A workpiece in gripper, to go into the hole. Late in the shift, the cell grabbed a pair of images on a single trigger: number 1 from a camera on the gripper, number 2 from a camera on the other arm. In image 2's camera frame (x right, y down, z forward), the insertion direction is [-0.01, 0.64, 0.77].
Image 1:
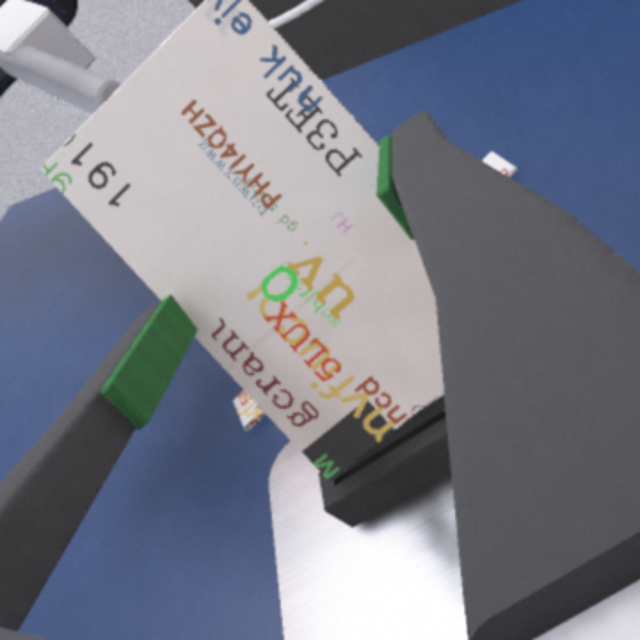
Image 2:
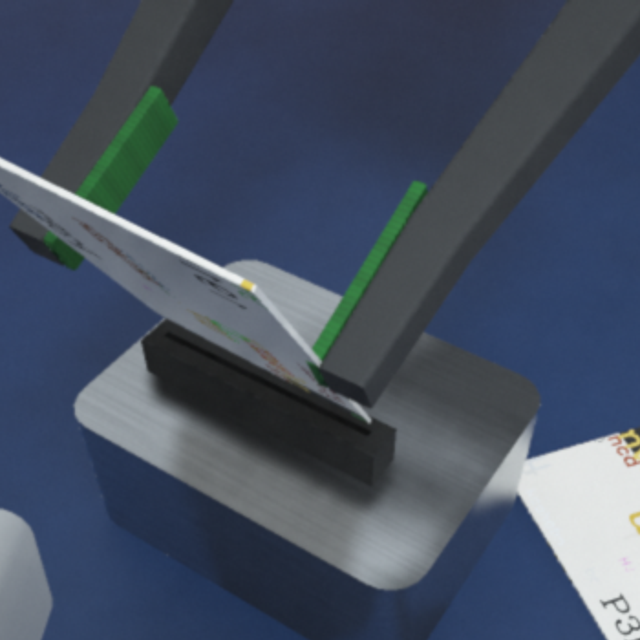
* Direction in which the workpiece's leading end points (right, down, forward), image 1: [0.67, 0.74, 0.05]
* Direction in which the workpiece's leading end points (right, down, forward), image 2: [0.19, 0.16, 0.97]
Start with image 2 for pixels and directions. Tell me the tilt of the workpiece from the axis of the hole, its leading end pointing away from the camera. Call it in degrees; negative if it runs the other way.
+30
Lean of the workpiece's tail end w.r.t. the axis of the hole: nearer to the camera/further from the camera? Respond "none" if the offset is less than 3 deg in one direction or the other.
Nearer
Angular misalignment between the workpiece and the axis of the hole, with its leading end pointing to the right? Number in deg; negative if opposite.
+14
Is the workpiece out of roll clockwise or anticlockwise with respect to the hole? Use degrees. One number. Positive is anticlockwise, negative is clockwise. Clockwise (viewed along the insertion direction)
+1
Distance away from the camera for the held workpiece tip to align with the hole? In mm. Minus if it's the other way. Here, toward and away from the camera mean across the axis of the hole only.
0
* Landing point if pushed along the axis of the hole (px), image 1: (441, 414)
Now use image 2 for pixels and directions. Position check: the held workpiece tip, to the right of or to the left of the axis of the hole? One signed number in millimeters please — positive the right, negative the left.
0
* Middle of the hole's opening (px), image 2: (263, 381)
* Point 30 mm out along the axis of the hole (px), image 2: (254, 273)
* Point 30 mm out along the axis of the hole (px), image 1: (355, 343)
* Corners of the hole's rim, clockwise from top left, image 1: (336, 477), (552, 342), (555, 349), (337, 484)
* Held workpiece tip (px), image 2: (261, 365)
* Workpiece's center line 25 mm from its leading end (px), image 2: (224, 333)
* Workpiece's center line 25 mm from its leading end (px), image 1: (343, 310)
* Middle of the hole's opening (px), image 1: (441, 415)
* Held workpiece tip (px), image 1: (427, 403)
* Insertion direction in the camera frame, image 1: [0.55, 0.60, 0.58]
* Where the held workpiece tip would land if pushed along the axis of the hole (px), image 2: (262, 382)
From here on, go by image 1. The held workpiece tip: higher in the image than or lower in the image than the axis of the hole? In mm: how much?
0 mm
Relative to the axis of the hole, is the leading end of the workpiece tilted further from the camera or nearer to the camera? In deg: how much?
32 deg nearer
